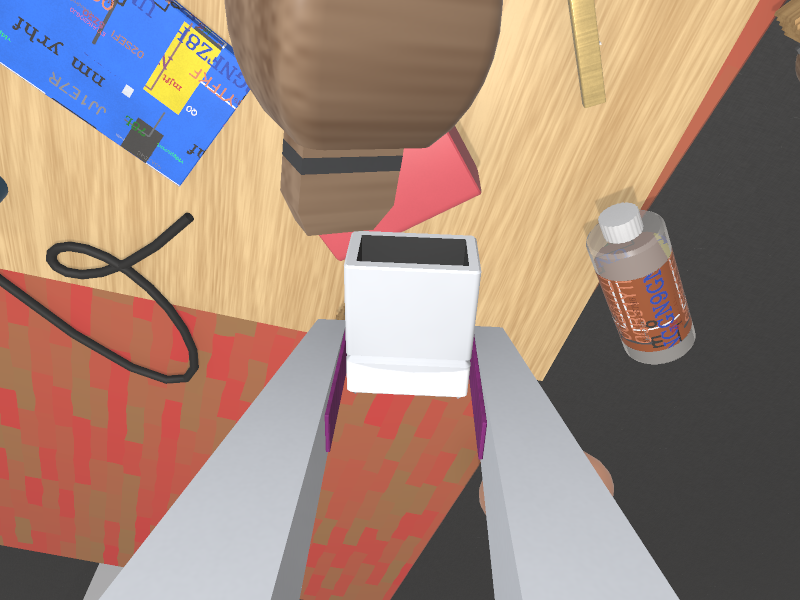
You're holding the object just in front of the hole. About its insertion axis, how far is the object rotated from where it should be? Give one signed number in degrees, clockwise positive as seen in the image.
-31°
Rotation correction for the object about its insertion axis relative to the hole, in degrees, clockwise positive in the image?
+31
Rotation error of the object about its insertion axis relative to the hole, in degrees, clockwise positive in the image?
-31
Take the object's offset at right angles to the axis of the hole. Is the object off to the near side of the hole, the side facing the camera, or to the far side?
far
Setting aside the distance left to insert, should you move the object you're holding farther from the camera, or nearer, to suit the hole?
Nearer
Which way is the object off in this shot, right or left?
It's off to the left.
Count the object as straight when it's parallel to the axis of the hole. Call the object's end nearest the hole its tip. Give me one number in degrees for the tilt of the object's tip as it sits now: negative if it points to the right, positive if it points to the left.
+8°
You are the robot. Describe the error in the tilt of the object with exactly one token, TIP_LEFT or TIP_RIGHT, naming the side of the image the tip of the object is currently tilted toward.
TIP_LEFT
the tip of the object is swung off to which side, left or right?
left
